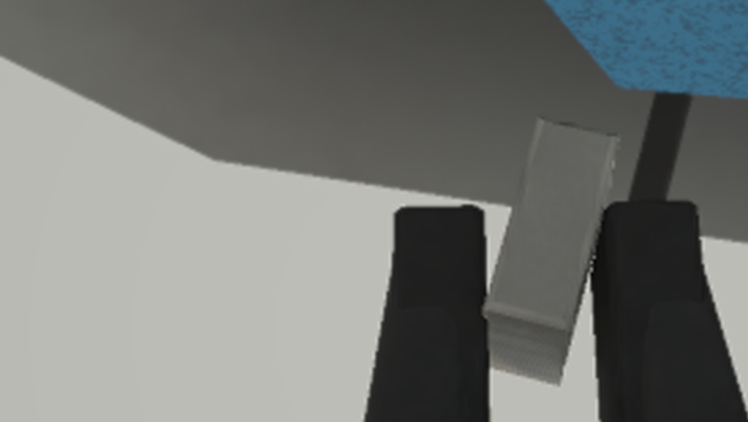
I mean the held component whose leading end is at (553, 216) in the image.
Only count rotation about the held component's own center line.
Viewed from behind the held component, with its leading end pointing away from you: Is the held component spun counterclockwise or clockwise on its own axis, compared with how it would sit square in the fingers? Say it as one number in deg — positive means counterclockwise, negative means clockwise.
17
